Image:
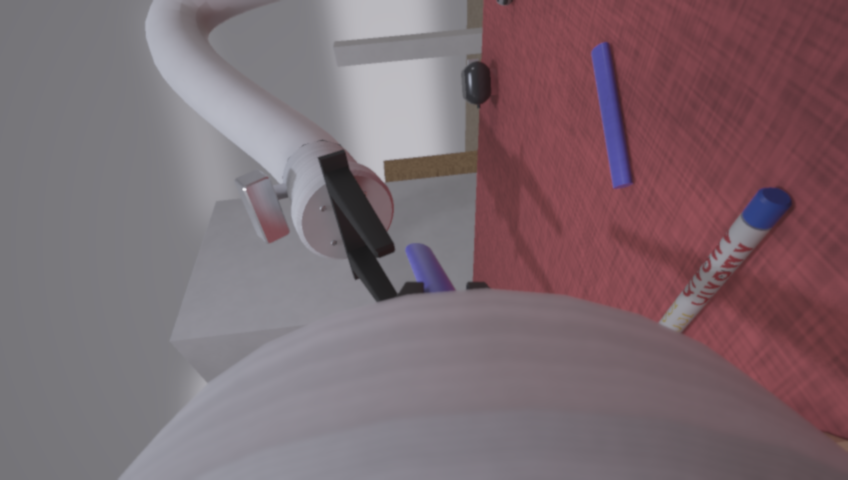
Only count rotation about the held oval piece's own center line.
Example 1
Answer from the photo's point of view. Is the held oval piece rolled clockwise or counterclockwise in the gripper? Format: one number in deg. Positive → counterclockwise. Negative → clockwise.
-17

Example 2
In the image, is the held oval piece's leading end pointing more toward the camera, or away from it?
away
